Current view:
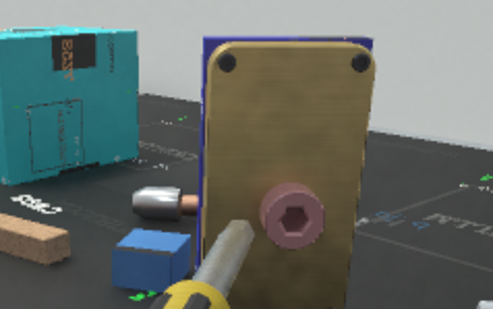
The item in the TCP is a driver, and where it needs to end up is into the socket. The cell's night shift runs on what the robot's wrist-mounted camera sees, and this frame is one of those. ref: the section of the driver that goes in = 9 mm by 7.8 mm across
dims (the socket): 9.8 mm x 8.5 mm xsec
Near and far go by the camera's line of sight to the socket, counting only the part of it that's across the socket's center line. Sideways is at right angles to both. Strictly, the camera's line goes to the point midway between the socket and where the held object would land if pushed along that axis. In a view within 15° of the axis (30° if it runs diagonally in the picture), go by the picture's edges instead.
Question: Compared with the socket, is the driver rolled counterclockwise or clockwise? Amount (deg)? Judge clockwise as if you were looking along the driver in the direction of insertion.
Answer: 0 degrees
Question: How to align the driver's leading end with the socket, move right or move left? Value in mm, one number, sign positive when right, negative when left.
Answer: 16.5
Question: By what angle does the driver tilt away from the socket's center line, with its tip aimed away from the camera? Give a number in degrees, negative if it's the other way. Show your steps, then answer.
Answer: Tip at [239, 232]
50 mm back along its center line: [201, 301]
If it were straight, that would be at [267, 306]
The difference has a component of 29.6 px toward the camera
At about 4.14 px/mm, that's 29.6 / 4.14 = 7.1 mm
Its back end leans asin(7.1 / 50) = 8° that way, so its tip points away from the camera
Final answer: 8
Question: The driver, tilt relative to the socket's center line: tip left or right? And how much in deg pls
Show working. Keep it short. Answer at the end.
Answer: Tip at [239, 232]
50 mm back along its center line: [201, 301]
If it were straight, that would be at [267, 306]
The difference has a component of 55.6 px left
At about 4.56 px/mm, that's 55.6 / 4.56 = 12.2 mm
Its back end leans asin(12.2 / 50) = 14° that way, so its tip points right
Final answer: Right, 14 degrees
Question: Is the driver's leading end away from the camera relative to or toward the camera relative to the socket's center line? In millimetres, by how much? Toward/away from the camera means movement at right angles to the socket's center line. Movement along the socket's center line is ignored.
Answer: Toward, 18.2 mm
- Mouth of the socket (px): [295, 221]
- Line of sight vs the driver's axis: 20 degrees
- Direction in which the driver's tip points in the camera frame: [0.28, -0.40, 0.87]
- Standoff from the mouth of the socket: 35.0 mm
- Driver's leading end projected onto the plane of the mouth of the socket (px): [226, 198]
